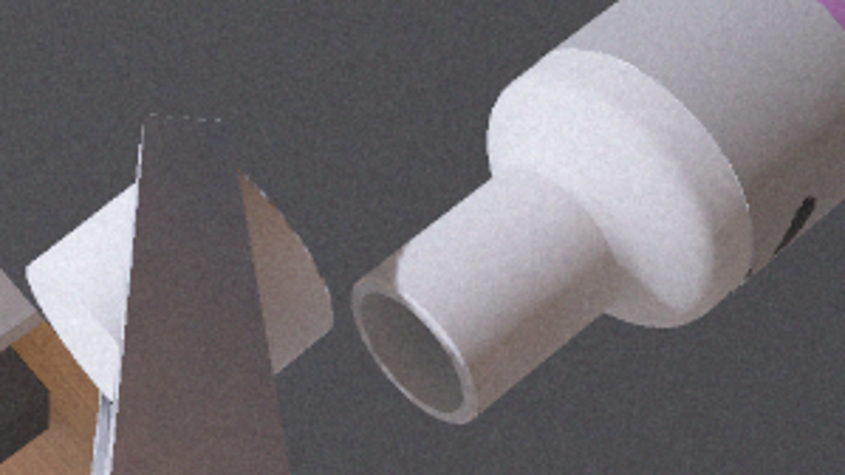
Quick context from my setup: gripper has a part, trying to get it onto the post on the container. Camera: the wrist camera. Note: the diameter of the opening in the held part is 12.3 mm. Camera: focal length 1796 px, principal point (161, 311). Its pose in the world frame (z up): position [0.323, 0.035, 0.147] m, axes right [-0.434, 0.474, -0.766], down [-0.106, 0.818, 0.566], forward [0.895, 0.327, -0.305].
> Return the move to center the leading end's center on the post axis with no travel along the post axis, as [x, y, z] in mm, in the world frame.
[-10.9, 8.7, 0.0]
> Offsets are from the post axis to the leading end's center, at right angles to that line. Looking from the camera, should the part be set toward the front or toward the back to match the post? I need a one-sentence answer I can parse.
It should be set toward the front.
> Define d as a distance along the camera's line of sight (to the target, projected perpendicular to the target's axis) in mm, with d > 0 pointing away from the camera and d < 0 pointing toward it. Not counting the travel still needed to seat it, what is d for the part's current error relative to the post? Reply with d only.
7
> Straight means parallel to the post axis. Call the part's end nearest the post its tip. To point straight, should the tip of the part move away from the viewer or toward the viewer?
away
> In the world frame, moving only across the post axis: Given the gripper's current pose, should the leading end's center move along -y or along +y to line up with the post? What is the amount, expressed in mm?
9 mm +y
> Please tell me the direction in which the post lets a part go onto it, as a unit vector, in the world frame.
[0.00, 0.00, -1.00]
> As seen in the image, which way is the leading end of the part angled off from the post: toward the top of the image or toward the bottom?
top
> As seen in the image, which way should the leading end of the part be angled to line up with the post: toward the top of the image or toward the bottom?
bottom
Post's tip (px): (410, 353)
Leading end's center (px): (257, 237)
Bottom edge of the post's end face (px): (465, 424)
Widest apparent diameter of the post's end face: 179 px
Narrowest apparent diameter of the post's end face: 70 px
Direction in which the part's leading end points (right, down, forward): [0.76, -0.61, 0.22]
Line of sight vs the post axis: 67°
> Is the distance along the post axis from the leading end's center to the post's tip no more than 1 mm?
Yes
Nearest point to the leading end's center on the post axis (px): (400, 361)
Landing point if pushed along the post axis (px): (267, 230)
